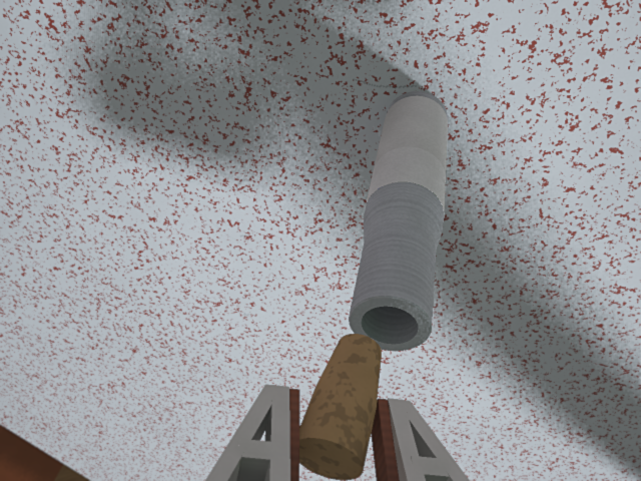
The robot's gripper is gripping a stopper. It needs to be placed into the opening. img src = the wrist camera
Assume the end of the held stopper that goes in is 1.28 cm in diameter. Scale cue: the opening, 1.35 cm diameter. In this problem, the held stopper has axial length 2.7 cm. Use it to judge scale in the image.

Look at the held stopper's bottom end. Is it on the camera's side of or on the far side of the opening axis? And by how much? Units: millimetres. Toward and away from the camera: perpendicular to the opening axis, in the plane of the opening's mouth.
camera's side, 4.0 mm
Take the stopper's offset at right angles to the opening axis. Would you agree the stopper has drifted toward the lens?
Yes
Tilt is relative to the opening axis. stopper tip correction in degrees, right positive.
-5
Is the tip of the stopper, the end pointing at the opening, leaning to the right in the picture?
Yes
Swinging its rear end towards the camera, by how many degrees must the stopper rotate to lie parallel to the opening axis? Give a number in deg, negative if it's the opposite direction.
-1
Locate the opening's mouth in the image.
[389, 325]
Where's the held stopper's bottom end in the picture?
[359, 348]
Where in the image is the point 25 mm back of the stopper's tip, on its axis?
[329, 452]
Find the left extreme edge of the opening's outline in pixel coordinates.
[361, 321]
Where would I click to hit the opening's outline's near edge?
[392, 306]
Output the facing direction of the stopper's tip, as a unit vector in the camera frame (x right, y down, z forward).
[0.28, -0.62, 0.73]
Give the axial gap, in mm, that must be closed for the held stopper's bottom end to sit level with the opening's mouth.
11.3 mm
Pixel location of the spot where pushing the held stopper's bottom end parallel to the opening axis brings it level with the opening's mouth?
[366, 310]
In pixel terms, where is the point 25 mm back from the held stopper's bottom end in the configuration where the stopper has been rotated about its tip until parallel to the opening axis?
[340, 456]
